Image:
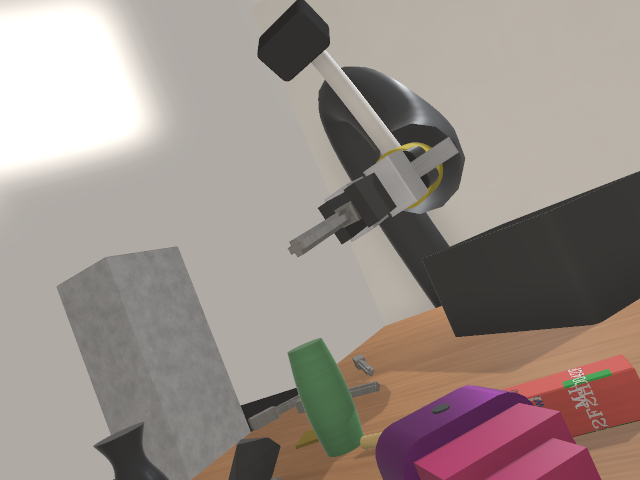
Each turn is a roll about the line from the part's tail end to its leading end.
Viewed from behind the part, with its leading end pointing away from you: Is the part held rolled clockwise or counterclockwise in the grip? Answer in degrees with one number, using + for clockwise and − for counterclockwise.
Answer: -7
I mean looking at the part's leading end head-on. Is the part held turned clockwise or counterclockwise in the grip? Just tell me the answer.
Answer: clockwise
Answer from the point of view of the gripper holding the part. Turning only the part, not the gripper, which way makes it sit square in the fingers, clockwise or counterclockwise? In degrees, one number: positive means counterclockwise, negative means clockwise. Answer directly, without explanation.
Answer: -7
